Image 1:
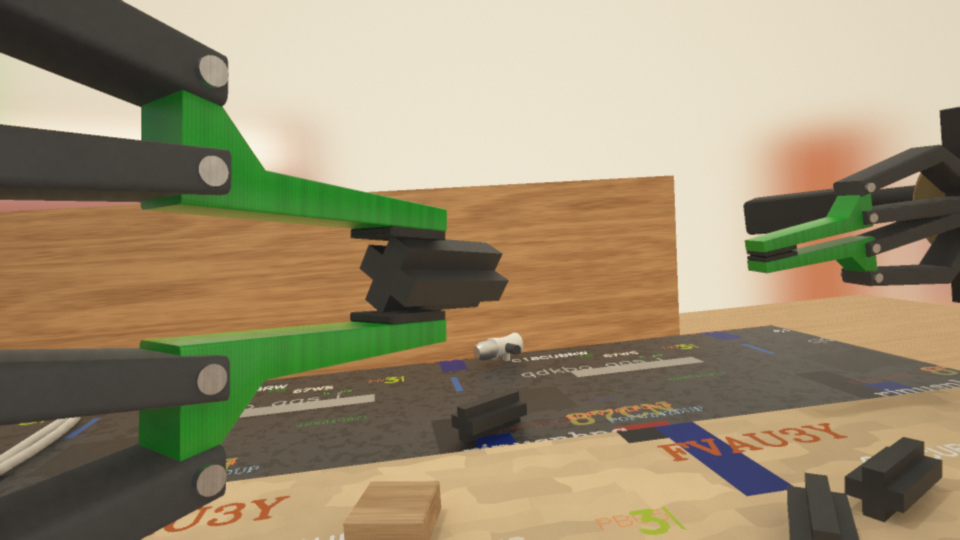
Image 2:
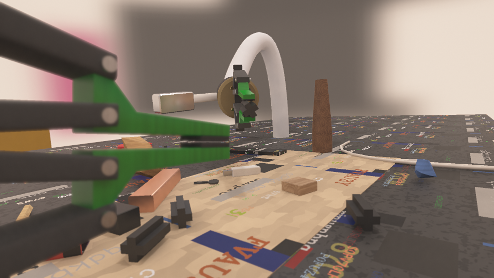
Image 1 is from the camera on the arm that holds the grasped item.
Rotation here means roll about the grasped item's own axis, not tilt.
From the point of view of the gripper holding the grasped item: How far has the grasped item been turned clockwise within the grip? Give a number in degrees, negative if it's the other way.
30
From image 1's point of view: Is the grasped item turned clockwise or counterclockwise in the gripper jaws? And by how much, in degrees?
Clockwise, 30 degrees
